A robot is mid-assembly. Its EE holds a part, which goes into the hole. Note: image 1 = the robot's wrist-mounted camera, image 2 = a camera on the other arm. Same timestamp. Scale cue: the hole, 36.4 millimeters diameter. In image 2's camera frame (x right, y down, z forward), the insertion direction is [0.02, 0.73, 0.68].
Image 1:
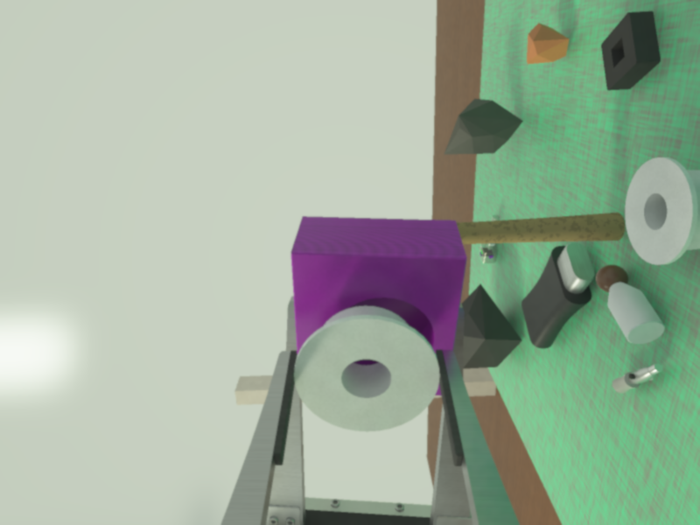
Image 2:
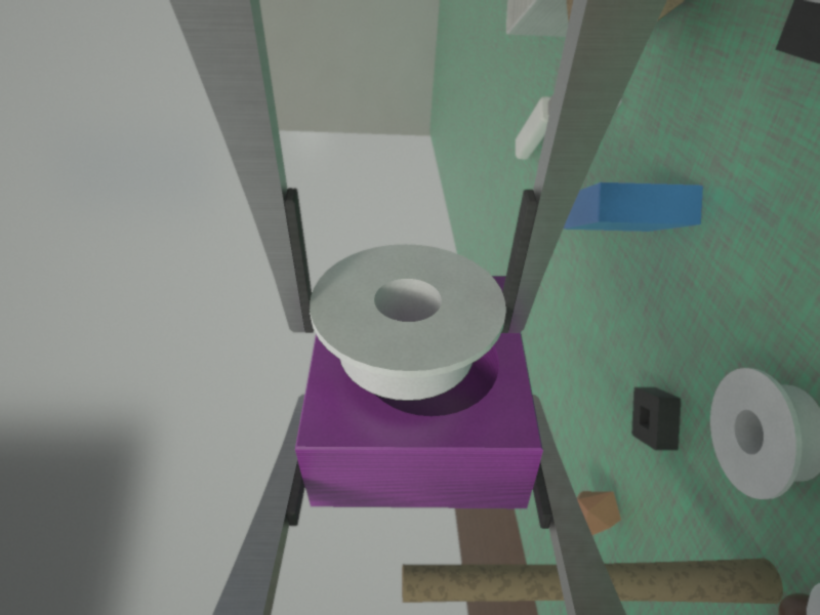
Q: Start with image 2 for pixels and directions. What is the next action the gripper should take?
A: Tilt the part's tail end 3 degrees towards the camera, pivoting on its leading end. Shift the part 6.1 mm right. Then slide it straight in.
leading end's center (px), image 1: (365, 347)
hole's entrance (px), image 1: (383, 339)
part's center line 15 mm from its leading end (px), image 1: (366, 376)
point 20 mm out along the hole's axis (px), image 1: (383, 379)
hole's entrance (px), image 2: (429, 359)
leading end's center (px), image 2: (406, 347)
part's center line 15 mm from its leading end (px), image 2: (407, 303)
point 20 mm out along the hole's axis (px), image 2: (430, 304)
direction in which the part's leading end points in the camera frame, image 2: [-0.01, 0.76, 0.65]
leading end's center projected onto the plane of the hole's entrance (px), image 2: (406, 359)
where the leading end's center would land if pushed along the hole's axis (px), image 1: (366, 338)
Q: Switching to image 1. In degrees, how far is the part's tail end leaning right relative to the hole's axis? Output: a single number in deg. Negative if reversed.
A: 2
